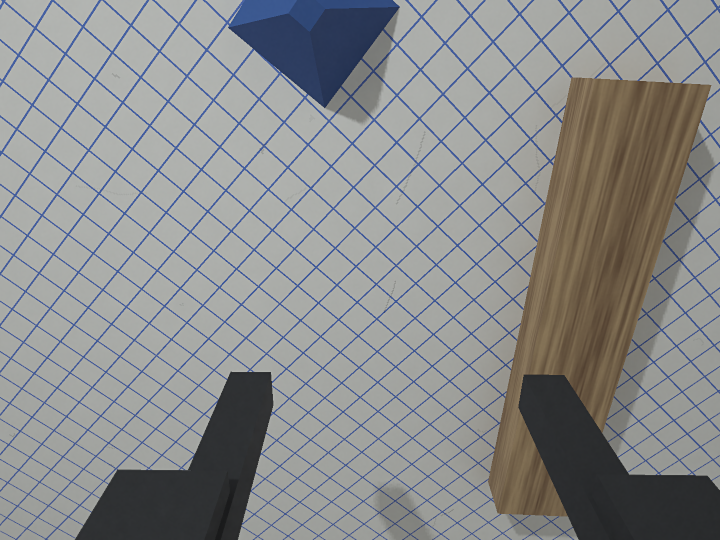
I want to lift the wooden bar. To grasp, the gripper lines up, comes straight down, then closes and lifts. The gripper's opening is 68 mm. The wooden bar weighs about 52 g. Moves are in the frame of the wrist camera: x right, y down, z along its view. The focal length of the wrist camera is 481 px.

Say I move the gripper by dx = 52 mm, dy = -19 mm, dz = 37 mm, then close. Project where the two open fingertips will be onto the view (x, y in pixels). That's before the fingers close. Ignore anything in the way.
[439, 307] and [631, 309]

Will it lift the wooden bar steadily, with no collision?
Yes.
